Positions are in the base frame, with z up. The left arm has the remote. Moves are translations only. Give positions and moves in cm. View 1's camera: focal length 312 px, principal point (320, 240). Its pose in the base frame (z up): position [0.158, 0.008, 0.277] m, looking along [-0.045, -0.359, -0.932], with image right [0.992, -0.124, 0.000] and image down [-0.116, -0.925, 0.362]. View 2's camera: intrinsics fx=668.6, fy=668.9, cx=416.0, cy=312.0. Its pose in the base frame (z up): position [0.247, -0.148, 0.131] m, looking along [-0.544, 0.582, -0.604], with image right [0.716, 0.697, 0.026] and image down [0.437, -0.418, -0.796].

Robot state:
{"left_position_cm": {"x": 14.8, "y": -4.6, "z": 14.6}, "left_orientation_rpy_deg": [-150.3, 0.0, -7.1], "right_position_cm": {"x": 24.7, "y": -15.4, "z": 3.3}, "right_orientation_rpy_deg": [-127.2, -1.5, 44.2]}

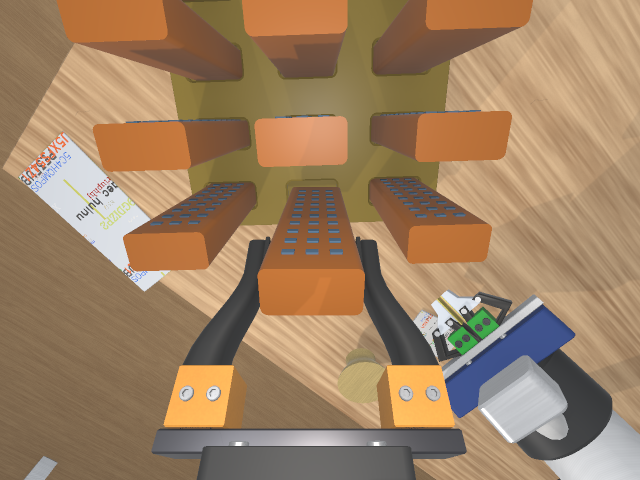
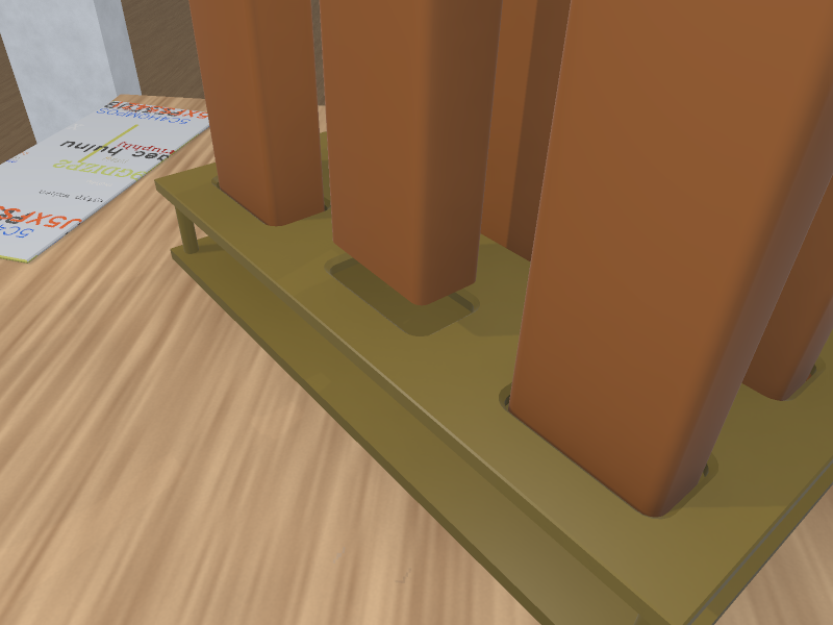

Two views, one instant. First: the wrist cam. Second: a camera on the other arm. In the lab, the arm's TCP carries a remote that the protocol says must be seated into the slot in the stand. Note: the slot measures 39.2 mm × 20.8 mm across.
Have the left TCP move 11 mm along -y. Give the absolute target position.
{"x": 14.8, "y": -5.7, "z": 14.6}
